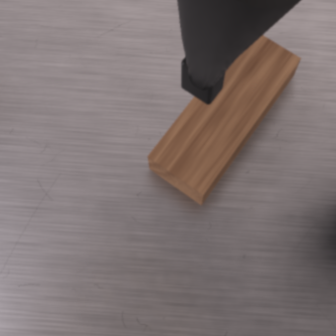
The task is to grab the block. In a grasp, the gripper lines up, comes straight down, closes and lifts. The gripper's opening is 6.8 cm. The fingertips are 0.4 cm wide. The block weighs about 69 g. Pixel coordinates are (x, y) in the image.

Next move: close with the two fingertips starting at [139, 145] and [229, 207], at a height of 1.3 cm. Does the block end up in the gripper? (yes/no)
yes
